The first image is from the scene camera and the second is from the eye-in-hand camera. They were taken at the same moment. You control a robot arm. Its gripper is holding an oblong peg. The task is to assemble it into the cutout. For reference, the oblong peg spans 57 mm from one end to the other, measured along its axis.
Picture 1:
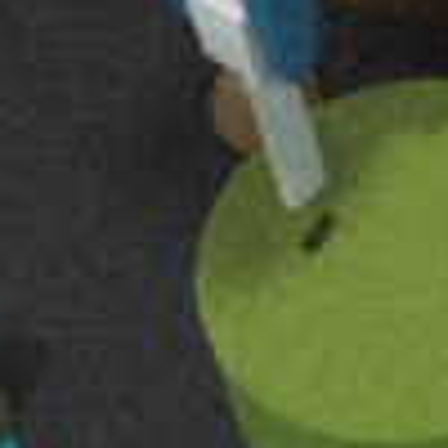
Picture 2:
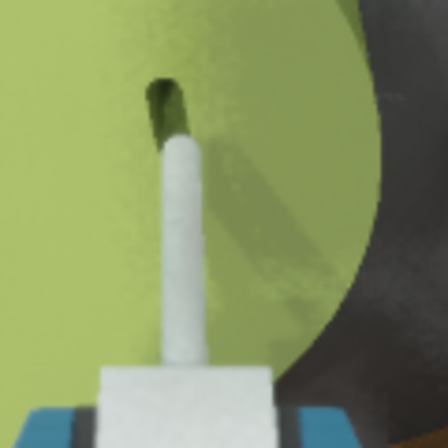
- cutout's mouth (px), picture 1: (319, 232)
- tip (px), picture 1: (305, 191)
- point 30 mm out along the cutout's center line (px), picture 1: (288, 128)
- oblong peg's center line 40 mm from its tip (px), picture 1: (259, 44)
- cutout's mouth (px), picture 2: (168, 118)
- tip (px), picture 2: (181, 175)
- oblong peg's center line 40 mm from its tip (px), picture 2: (185, 435)
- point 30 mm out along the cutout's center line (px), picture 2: (166, 284)
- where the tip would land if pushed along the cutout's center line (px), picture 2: (181, 122)
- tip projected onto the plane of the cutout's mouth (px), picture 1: (315, 227)

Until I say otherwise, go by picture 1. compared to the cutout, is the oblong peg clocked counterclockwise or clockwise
clockwise

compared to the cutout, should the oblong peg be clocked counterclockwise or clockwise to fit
counterclockwise

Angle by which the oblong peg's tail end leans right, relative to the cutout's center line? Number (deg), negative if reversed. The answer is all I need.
0

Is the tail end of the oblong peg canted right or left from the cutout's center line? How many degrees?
0°

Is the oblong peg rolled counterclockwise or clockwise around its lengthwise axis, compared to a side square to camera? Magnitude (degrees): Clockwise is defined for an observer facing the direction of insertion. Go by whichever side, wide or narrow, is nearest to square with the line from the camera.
counterclockwise, 33°

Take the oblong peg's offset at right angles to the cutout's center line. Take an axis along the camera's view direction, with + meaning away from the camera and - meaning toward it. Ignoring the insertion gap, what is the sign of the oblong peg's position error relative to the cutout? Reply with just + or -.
+

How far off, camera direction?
1 mm too far from the camera.
